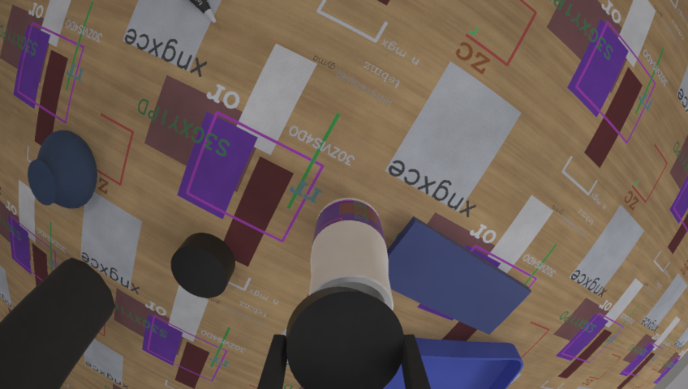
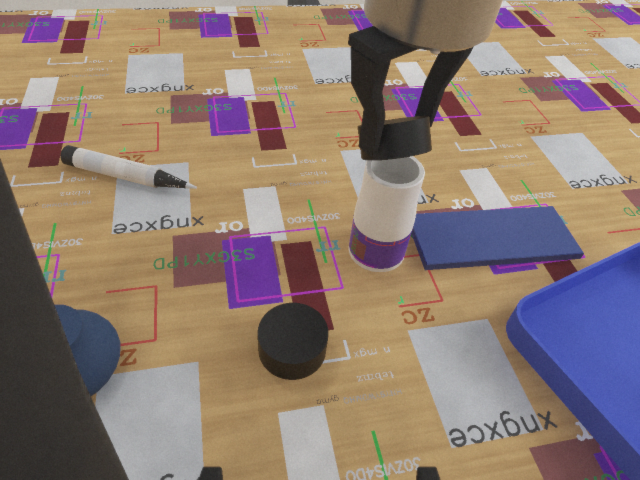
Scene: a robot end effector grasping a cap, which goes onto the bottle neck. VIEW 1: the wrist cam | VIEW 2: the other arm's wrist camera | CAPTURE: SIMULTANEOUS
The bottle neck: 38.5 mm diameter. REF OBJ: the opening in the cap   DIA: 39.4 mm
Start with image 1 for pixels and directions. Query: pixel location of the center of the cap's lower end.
(338, 337)
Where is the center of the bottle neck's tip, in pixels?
(350, 309)
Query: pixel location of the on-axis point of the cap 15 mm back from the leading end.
(345, 346)
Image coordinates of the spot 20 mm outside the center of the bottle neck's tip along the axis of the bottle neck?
(351, 342)
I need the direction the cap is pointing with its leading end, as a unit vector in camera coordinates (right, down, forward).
[-0.19, 0.19, 0.96]
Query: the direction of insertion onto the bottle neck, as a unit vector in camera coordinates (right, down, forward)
[0.00, -0.37, 0.93]
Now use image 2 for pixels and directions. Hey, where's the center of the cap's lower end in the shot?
(396, 154)
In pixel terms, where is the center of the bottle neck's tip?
(395, 167)
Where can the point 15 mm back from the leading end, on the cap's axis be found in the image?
(393, 129)
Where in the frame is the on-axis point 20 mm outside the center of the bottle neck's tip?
(401, 142)
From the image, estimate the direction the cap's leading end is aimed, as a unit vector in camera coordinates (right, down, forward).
[0.15, 0.95, 0.26]
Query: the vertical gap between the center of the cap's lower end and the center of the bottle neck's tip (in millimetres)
15 mm
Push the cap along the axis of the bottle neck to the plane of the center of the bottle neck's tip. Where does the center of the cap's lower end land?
(392, 172)
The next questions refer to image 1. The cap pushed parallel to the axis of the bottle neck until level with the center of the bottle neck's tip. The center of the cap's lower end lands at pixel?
(338, 313)
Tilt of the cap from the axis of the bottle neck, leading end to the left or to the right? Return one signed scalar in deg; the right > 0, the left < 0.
-11
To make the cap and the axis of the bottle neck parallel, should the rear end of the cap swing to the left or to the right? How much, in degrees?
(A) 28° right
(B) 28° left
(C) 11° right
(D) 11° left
D
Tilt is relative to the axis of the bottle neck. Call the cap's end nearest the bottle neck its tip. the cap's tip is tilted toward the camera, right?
no
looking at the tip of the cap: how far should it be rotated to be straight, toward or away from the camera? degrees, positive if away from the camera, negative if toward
-33°
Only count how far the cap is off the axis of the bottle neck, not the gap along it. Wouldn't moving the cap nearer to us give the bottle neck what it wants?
Yes
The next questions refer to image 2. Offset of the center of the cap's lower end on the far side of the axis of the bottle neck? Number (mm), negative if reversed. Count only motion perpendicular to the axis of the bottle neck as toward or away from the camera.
-6
